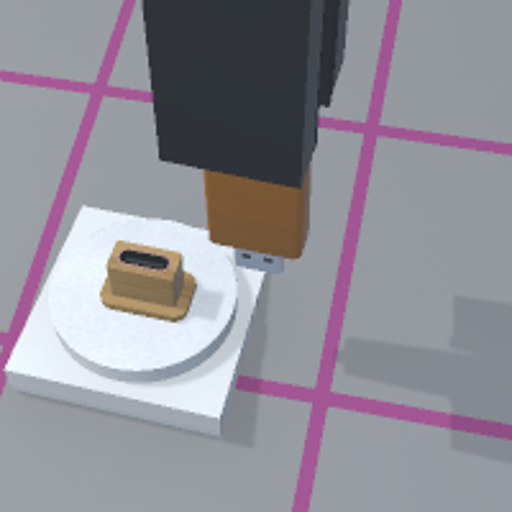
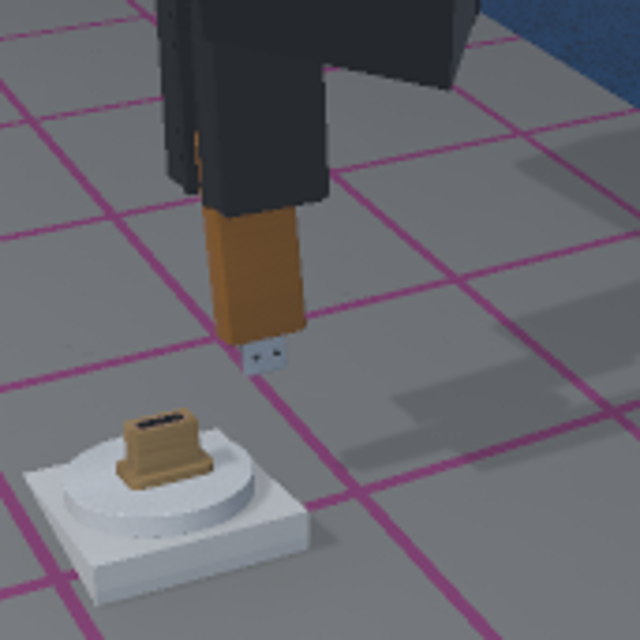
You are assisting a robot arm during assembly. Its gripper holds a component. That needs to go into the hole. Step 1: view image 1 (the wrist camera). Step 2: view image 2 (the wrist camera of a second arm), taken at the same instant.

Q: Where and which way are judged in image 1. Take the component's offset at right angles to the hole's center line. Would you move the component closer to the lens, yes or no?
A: No

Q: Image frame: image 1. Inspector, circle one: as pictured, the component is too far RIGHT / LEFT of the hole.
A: Right

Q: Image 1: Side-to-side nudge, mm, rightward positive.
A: -19.1 mm

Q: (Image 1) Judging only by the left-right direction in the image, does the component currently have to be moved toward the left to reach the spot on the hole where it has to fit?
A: Yes
